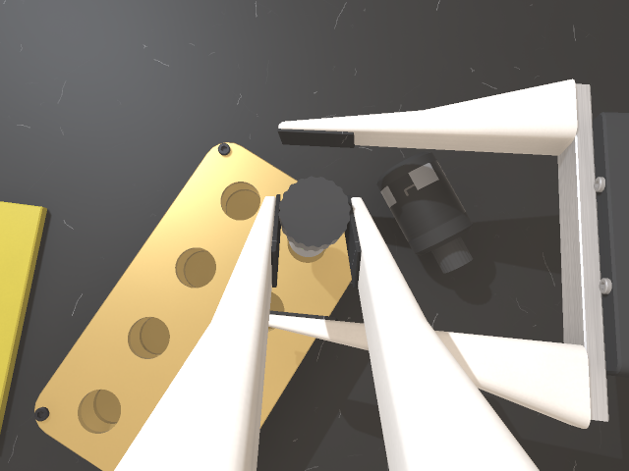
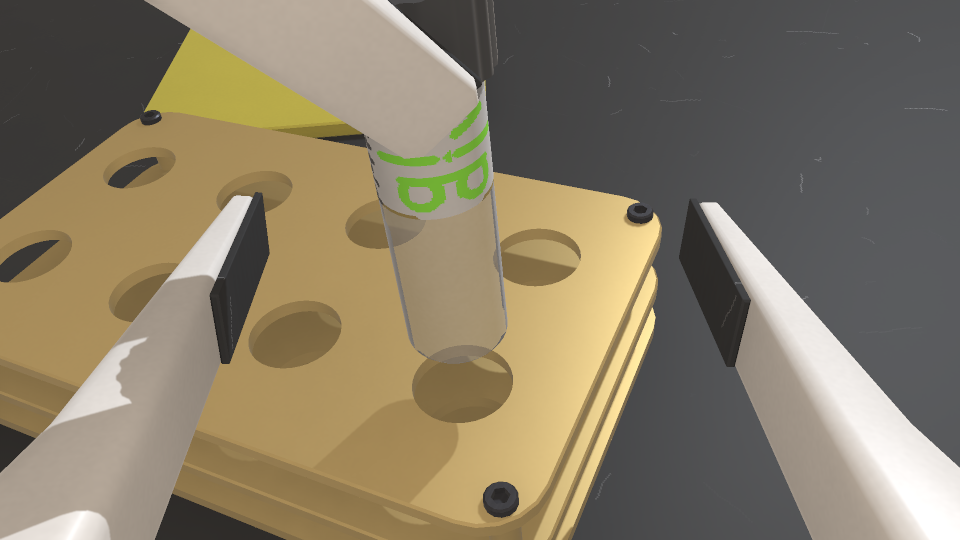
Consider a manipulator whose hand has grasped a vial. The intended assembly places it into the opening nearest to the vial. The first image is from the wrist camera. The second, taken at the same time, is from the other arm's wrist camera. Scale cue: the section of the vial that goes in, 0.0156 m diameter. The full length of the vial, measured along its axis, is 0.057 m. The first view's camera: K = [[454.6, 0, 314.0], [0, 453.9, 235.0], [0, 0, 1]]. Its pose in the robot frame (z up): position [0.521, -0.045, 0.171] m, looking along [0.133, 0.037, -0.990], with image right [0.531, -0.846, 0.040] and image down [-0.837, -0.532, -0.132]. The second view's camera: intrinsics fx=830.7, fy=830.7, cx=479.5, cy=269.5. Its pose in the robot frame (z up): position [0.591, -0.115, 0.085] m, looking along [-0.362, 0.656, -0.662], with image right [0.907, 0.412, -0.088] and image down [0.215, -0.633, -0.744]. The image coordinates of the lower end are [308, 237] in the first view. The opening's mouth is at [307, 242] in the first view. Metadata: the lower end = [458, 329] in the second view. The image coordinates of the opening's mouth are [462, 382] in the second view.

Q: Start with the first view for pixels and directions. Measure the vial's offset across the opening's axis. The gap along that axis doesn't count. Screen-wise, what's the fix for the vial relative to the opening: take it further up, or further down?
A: Take it further down on the screen.
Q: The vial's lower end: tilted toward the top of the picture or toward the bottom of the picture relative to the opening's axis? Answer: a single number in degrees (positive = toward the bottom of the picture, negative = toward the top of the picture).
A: 0
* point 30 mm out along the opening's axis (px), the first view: [309, 233]
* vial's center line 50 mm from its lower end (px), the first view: [313, 216]
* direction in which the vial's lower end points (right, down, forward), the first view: [-0.04, 0.13, 0.99]
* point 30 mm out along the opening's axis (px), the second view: [440, 243]
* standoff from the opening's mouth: 12.4 mm
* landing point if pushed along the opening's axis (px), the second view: [466, 381]
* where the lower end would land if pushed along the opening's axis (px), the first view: [307, 241]
